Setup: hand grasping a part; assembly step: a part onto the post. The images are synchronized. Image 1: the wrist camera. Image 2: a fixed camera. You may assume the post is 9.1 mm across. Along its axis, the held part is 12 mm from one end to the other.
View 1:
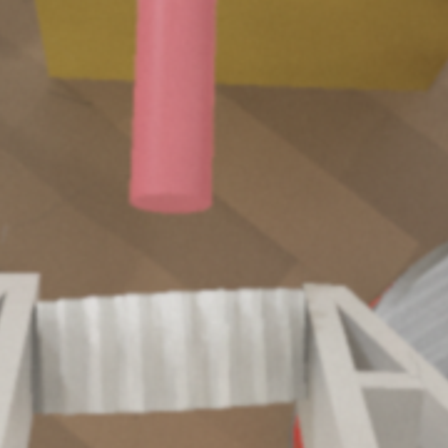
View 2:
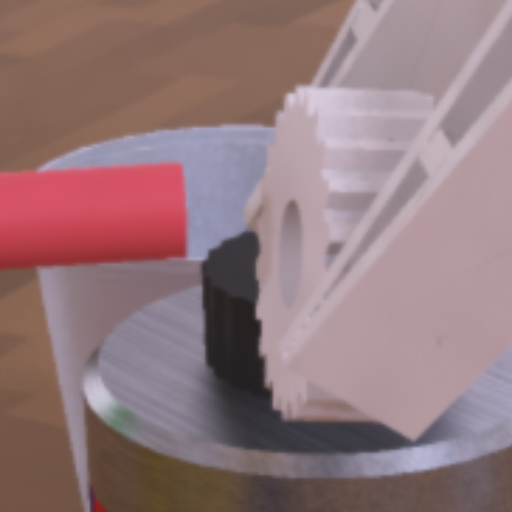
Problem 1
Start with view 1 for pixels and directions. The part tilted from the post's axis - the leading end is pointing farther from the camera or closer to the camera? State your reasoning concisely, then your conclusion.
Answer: If it were straight, the part would be seen about 80° from end-on
It's seen about 88° from end-on
Its tail end leans 88 - 80 = 8° farther from the camera, so its leading end points closer to the camera
Final answer: closer
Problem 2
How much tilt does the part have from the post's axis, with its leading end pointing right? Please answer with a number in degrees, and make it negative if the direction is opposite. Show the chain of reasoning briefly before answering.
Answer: Leading end at (166, 298)
10 mm back along its center line: (171, 386)
If it were straight, that would be at (163, 386)
The difference has a component of 7.6 px right
At about 8.85 px/mm, that's 7.6 / 8.85 = 0.9 mm
Its tail end leans asin(0.9 / 10) = 5° that way, so its leading end points left
Final answer: -5
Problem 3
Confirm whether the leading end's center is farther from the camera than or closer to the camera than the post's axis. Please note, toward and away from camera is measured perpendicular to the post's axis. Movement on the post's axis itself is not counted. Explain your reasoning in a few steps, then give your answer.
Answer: View 1: leading end at (166, 298), post at (170, 203)
View 2: leading end at (290, 253), post at (183, 210)
Let g be the gap along the axis, d the offset away from view 1's camera, and s the offset to the right in view 1
s ≈ -0.1 mm
In view 1 it looks 10.9 mm out along the axis: 0.97 g + 0.24 d = 10.9
In view 2 it looks 4.8 mm across the axis (down is positive): 0.93 d - 0.36 s = 4.8
Solving: g = 10.0 mm, d = 5.1 mm
Final answer: farther
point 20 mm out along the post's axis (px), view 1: (165, 381)
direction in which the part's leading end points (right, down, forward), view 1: [-0.05, -0.99, 0.11]
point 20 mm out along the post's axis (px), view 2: (394, 197)
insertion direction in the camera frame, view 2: [-1.00, 0.06, -0.02]
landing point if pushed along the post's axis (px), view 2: (186, 260)
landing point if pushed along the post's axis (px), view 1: (169, 213)
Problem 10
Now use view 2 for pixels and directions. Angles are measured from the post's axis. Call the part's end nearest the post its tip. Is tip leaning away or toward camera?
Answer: toward
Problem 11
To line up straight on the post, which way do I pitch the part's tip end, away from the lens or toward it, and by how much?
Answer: Away from the lens, 7°
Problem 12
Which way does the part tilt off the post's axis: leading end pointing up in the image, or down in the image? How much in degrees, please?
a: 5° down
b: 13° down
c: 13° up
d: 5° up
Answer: d
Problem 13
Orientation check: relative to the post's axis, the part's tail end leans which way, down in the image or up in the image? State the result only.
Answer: down
